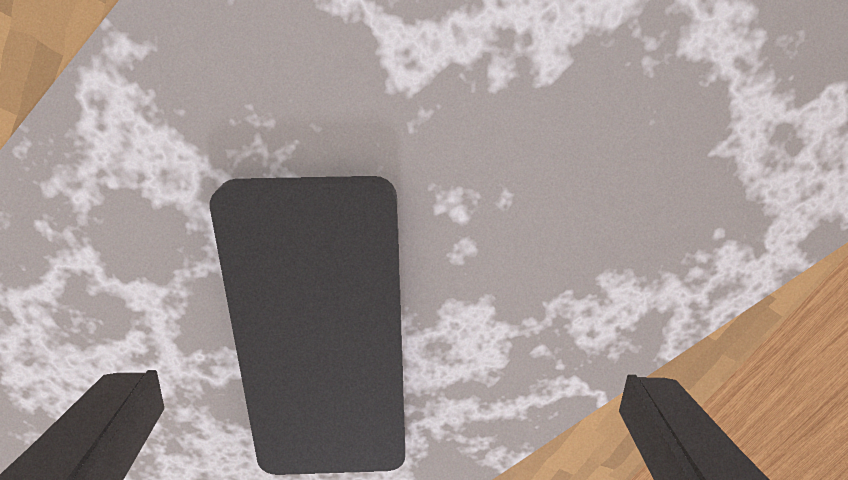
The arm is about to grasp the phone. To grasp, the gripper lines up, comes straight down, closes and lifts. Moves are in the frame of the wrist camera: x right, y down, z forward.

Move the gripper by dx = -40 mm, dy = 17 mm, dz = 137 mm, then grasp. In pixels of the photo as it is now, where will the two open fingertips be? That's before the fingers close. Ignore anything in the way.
[222, 341] and [418, 344]

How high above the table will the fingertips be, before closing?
6 mm

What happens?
It's held firmly, and lifts cleanly.
